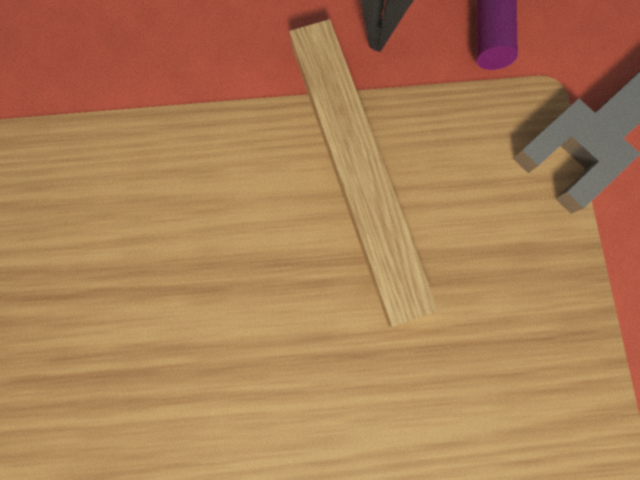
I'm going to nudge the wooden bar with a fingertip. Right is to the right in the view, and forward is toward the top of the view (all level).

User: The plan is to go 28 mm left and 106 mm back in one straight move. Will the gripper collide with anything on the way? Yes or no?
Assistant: Yes
